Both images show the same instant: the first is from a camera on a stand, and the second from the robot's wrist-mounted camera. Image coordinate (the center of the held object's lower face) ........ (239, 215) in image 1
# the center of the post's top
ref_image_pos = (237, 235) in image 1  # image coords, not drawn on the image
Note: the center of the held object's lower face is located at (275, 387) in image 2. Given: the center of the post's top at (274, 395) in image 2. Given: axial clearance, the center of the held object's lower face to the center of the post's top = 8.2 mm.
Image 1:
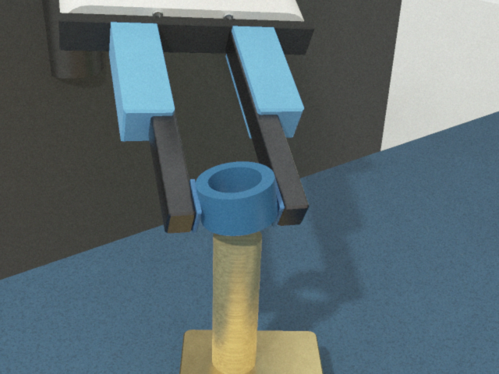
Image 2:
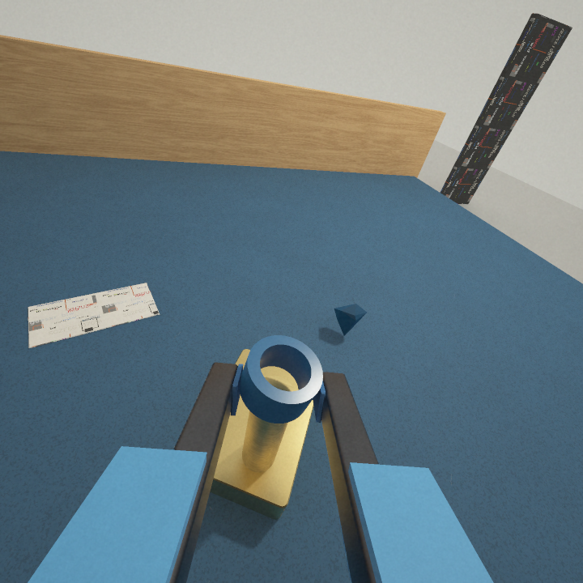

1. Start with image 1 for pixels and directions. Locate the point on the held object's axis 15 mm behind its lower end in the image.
(235, 181)
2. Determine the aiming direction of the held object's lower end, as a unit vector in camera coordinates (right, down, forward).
[0.09, 0.87, 0.48]
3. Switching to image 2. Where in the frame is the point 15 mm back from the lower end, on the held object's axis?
(285, 367)
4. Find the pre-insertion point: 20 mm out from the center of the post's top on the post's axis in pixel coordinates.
(281, 368)
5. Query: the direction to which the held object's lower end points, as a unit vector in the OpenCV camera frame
[-0.30, 0.71, 0.63]
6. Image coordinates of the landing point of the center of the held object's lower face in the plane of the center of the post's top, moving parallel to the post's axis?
(272, 398)
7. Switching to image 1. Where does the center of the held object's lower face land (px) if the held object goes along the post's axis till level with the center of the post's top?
(238, 233)
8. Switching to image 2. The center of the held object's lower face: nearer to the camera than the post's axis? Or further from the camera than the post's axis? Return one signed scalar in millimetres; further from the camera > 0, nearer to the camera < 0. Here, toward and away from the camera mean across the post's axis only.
-2
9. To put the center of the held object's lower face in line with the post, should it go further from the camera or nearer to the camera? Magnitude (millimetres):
further, 2 mm
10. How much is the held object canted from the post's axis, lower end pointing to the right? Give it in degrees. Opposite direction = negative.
-7
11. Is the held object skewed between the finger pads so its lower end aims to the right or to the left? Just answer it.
left
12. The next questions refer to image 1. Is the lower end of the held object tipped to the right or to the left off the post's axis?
right
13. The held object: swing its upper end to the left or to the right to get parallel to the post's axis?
right
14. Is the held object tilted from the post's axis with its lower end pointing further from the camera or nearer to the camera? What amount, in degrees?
further, 1°
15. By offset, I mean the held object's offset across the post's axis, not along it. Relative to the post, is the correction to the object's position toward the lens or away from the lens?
Toward the lens
